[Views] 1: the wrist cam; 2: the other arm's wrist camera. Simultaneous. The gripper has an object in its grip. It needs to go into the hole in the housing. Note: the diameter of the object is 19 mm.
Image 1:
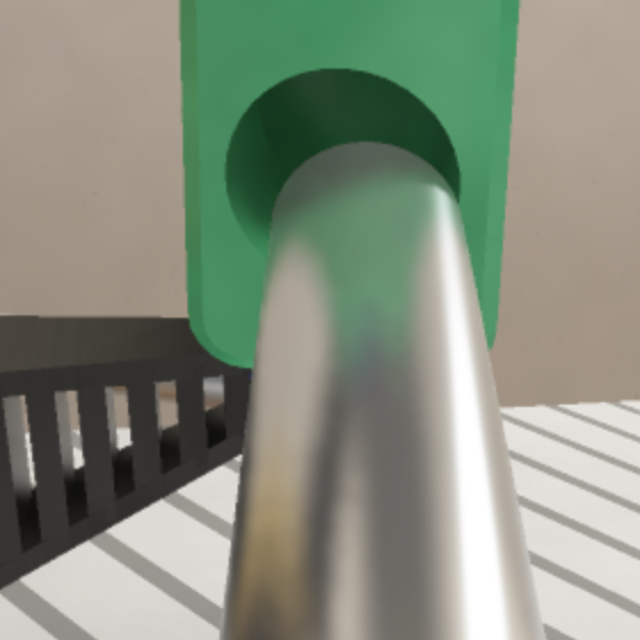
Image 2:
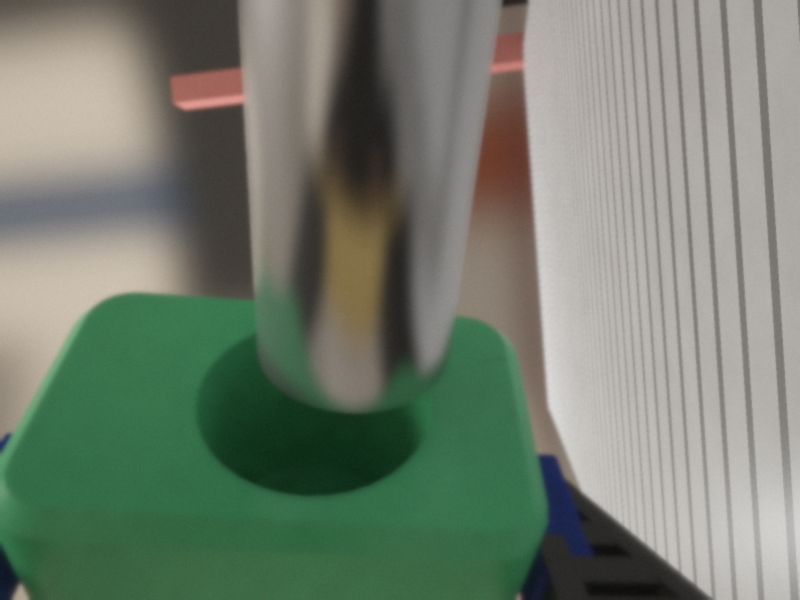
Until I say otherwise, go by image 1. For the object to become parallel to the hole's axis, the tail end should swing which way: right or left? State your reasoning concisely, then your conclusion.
Tip at [368, 227]
50 mm back along its center line: [376, 451]
If it were straight, that would be at [325, 467]
The difference has a component of 46.7 px right
At about 13.79 px/mm, that's 46.7 / 13.79 = 3.4 mm
Its tail end leans asin(3.4 / 50) = 4° that way, so its tip points left
Answer: left
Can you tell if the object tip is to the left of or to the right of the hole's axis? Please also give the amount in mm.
3.2 mm right
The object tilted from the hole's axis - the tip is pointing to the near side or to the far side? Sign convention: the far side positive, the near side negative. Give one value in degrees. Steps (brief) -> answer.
If it were straight, the object would be seen about 21° from end-on
It's seen about 19° from end-on
Its tail end leans 21 - 19 = 2° to the near side, so its tip points to the far side
Answer: 2
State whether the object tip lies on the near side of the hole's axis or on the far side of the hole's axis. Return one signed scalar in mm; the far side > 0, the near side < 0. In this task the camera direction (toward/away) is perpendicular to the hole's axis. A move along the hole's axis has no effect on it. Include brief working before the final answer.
Image 1: tip at [368, 227], hole at [344, 182]
Image 2: tip at [354, 361], hole at [316, 398]
Let g be the gap along the axis, d the offset away from image 1's camera, and s the offset to the right in image 1
s ≈ 3.2 mm
In image 1 it looks 3.8 mm out along the axis: 0.34 g + 0.94 d - 0.03 s = 3.8
In image 2 it looks 3.8 mm out along the axis: 0.68 g - 0.16 d + 0.72 s = 3.8
Solving: g = 2.9 mm, d = 3.1 mm
Answer: 3.1
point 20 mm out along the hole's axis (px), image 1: [327, 254]
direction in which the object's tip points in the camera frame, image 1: [-0.19, -0.44, 0.88]
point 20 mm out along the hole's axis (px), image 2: [322, 234]
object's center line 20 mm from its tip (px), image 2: [362, 181]
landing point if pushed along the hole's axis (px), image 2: [352, 381]
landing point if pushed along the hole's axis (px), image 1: [369, 216]
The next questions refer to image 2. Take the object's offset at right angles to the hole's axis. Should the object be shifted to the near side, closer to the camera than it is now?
Yes
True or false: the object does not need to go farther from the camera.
True
